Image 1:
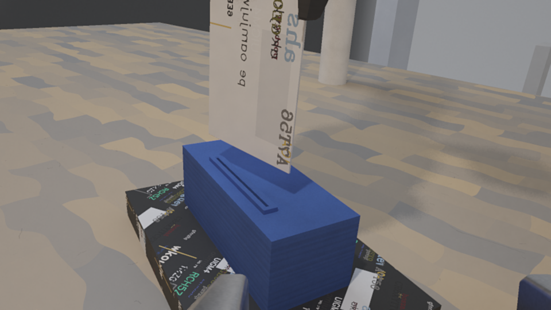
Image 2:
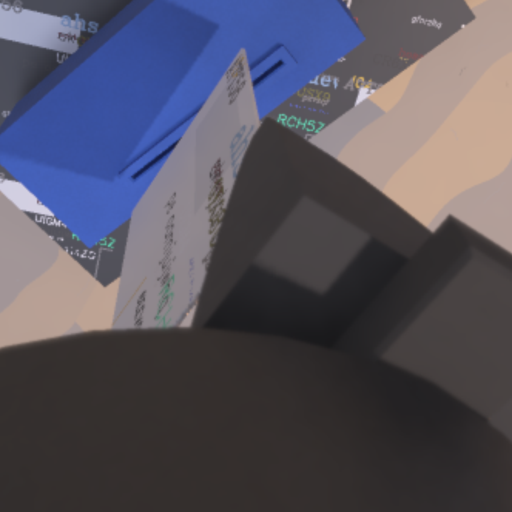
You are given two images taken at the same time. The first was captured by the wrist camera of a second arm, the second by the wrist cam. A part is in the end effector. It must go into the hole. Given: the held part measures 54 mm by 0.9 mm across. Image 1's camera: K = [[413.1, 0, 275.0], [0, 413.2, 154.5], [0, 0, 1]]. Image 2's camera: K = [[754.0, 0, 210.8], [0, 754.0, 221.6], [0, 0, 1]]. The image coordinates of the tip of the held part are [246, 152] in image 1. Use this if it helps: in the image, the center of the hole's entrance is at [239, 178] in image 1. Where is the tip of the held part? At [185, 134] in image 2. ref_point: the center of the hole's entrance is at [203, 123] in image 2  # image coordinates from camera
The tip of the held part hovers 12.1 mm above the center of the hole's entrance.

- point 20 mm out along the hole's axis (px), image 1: [240, 139]
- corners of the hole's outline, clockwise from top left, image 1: [216, 158], [219, 157], [268, 204], [265, 204]
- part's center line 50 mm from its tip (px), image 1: [252, 43]
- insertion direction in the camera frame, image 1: [-0.06, 0.92, 0.40]
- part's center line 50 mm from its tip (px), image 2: [181, 222]
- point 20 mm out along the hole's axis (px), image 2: [201, 152]
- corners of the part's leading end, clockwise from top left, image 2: [238, 51], [241, 53], [137, 208], [134, 207]
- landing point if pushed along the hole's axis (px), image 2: [188, 117]
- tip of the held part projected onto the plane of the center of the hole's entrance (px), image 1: [245, 175]

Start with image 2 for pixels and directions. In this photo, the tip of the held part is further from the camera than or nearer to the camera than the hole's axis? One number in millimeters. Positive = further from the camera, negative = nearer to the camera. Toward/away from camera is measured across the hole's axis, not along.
-1.2

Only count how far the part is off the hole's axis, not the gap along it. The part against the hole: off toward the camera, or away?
toward the camera

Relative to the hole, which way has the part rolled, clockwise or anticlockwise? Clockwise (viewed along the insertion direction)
anticlockwise

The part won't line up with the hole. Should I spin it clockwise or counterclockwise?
Spin it 17.1° clockwise.

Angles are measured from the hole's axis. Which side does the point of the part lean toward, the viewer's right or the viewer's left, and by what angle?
The viewer's left, 1.8°

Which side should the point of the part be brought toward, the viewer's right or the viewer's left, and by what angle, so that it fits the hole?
The viewer's right, 1.8°

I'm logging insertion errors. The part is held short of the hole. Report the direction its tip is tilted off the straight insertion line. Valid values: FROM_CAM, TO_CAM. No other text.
FROM_CAM

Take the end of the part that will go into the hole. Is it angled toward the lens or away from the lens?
Away from the lens

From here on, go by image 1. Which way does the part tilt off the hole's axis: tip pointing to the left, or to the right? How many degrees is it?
left, 1.3°
